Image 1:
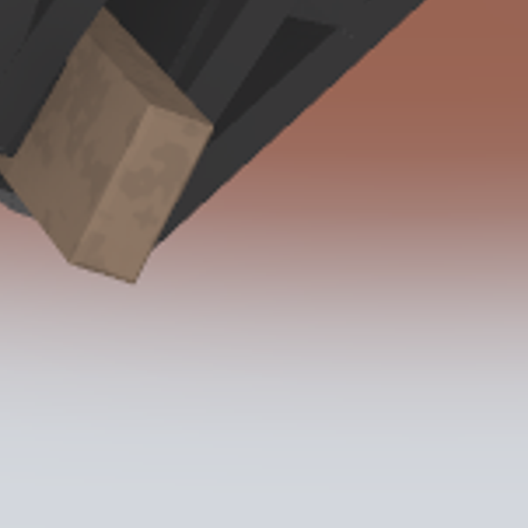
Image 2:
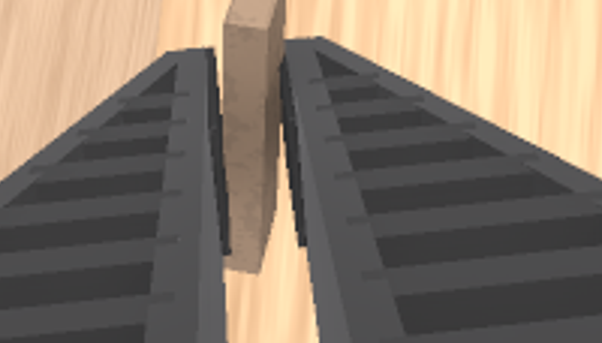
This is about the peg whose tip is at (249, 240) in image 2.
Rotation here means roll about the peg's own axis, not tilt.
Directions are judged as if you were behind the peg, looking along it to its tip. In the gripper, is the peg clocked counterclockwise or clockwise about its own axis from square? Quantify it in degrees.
Clockwise, 16 degrees
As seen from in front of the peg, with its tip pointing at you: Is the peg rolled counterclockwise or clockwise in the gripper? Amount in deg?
Counterclockwise, 16 degrees
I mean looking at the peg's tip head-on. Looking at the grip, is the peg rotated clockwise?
No
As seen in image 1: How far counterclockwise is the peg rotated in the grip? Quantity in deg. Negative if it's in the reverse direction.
16
